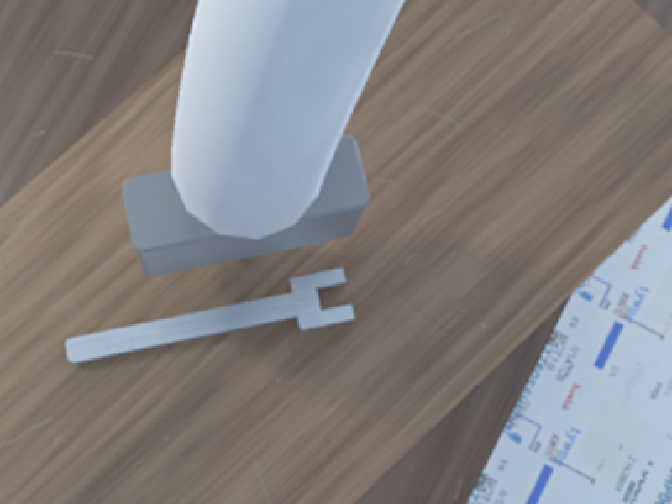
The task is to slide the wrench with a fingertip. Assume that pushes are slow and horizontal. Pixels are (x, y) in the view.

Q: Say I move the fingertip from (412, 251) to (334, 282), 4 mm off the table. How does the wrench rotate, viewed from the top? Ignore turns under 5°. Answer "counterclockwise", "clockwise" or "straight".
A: straight
